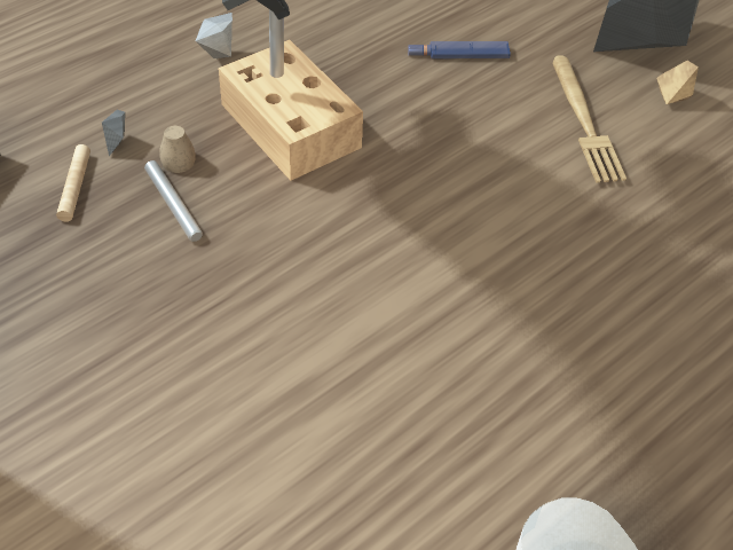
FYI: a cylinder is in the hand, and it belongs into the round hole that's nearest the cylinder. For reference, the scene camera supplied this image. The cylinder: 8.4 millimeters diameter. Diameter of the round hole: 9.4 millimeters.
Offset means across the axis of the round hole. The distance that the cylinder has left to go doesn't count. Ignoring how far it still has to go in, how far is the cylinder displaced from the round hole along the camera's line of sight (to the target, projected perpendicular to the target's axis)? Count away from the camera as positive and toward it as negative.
+5.9 mm
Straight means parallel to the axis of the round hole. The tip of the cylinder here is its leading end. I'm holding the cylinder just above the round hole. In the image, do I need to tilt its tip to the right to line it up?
Yes
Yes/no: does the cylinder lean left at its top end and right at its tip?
no
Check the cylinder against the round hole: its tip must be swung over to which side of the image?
Right
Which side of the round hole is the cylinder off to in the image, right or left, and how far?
Right, 2.4 mm
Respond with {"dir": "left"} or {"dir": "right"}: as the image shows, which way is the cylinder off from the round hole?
{"dir": "right"}
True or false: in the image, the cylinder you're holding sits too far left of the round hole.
False
